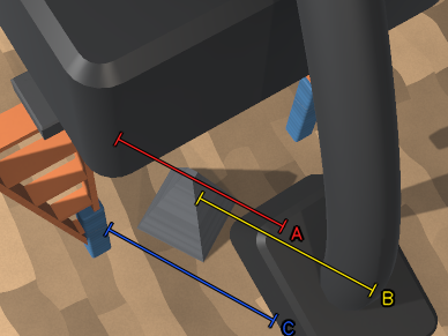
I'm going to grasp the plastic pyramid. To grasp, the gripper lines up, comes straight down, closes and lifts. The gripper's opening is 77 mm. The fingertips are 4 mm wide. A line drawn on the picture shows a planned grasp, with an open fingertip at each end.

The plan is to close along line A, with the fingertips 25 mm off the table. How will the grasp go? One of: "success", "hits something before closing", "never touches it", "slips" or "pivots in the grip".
success
